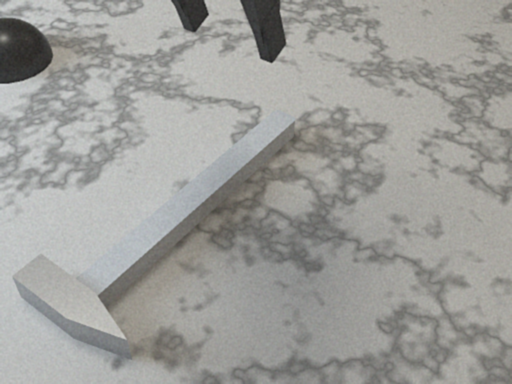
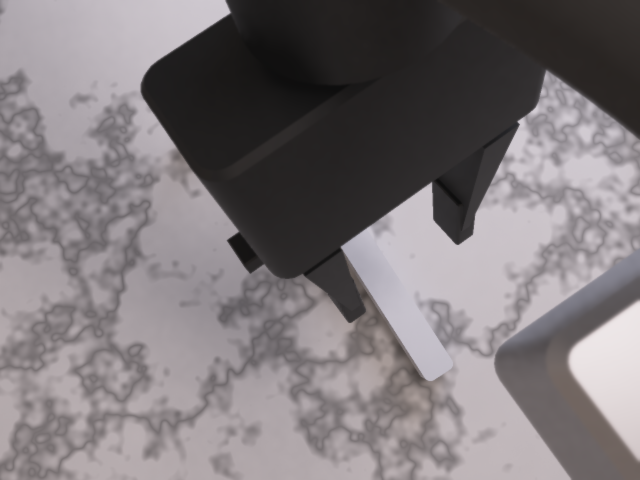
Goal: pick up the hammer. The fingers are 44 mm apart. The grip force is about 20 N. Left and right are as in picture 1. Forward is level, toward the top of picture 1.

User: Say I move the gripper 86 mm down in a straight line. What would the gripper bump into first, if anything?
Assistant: Nothing
